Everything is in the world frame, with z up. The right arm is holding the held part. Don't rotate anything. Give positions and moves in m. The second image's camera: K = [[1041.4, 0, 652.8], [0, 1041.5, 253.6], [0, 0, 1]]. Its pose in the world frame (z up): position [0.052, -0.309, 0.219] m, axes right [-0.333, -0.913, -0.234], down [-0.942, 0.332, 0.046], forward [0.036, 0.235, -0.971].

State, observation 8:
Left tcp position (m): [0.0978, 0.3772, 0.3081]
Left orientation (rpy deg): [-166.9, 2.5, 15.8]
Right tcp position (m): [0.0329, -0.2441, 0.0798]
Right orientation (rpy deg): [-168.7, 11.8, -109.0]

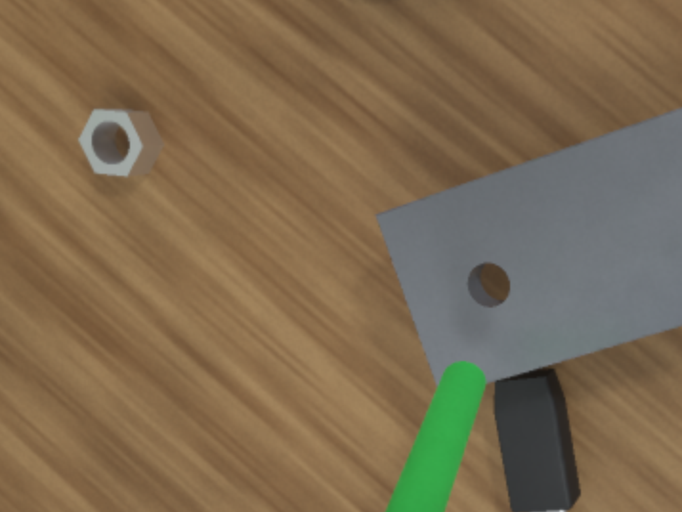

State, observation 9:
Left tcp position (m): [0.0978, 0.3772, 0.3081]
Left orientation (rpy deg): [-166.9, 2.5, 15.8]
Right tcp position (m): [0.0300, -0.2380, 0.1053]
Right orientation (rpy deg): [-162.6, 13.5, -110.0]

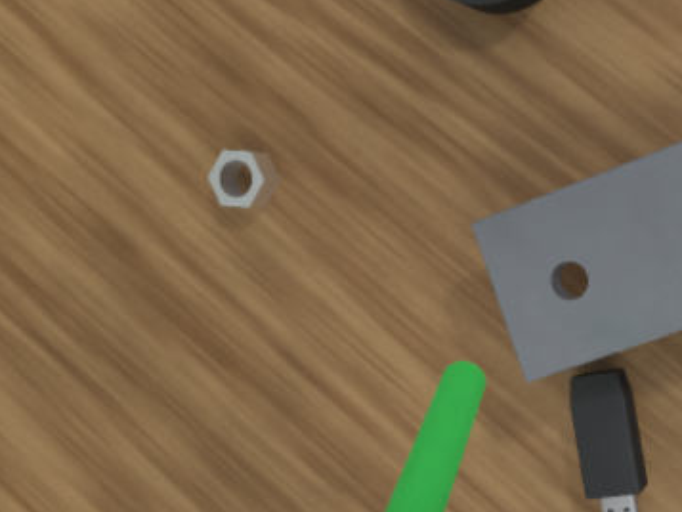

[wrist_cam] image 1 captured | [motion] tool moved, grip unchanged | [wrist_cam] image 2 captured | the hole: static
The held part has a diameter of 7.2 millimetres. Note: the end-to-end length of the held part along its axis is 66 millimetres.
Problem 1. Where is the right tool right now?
[0.0300, -0.2380, 0.1053]
